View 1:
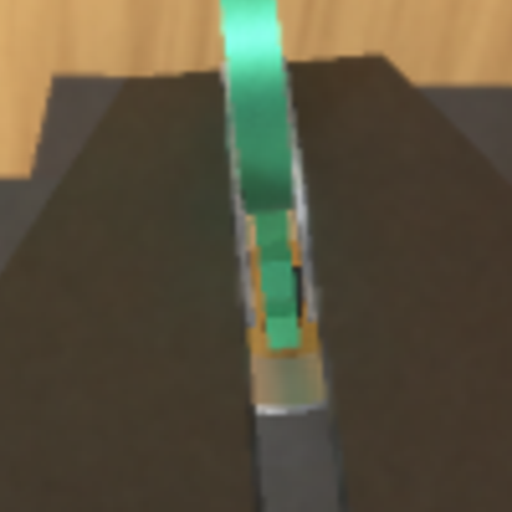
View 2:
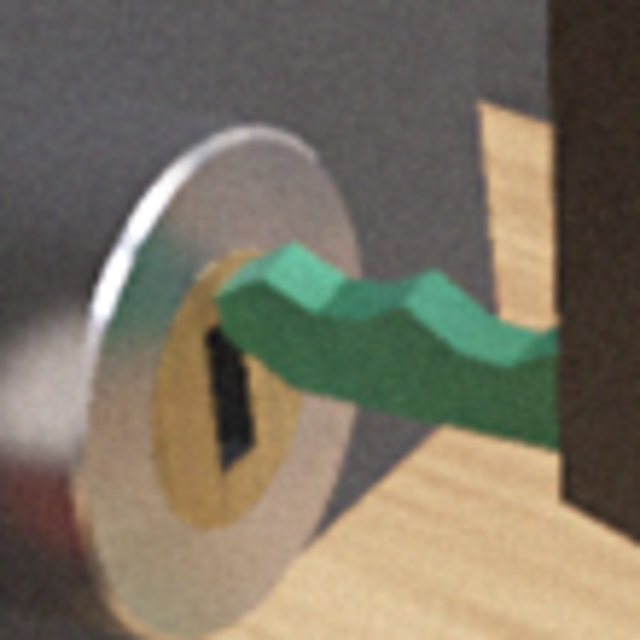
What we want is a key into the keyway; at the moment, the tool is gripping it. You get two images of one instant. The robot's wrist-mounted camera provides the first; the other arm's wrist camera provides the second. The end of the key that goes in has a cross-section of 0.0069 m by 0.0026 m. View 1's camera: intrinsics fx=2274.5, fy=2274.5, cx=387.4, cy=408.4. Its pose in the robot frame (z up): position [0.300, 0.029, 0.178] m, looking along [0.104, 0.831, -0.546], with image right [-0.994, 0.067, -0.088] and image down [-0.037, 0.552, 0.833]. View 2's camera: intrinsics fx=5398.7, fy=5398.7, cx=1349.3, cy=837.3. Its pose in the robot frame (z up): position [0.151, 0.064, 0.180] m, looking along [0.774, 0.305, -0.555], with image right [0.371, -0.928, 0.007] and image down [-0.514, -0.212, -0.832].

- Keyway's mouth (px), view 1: x=285, y=298
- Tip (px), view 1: x=283, y=339
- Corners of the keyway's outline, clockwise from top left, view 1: x=272, y=264, x=307, y=265, x=298, y=333, x=263, y=332
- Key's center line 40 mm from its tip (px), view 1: x=249, y=16
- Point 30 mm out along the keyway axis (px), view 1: x=246, y=67
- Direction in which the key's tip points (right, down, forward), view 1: [0.02, 0.55, 0.83]
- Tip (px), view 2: x=233, y=297
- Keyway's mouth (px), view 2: x=230, y=390
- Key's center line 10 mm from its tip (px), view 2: x=426, y=343
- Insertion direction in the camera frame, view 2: [-0.93, -0.21, 0.31]
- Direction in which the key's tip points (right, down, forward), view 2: [-0.91, -0.24, 0.34]
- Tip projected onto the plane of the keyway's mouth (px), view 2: x=210, y=292
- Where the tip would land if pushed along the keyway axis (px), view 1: x=285, y=347

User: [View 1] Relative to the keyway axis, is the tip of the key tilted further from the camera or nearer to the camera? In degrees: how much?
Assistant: Further, 0.5°

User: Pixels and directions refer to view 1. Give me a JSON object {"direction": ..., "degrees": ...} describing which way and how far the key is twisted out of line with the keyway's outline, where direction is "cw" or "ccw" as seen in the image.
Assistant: {"direction": "ccw", "degrees": 11.4}

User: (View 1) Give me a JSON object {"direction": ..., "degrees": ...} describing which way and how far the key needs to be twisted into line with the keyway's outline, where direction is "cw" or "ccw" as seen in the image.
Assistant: {"direction": "cw", "degrees": 11.4}

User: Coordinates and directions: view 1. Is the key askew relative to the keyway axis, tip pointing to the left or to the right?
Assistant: Left

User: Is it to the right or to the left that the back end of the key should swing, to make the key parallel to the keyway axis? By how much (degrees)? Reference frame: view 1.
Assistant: Left, 2.2°

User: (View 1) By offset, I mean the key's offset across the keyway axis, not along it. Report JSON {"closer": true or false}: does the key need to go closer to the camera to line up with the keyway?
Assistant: {"closer": false}

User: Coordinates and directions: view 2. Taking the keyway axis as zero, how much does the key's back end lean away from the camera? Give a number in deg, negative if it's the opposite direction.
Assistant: -1.9

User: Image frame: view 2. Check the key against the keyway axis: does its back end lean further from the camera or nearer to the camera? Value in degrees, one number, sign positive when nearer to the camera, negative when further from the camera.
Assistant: 1.9

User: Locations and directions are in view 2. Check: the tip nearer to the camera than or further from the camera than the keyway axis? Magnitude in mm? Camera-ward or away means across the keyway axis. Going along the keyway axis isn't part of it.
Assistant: Nearer, 3.3 mm

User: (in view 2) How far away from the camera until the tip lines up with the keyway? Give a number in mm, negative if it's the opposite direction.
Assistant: 3.3
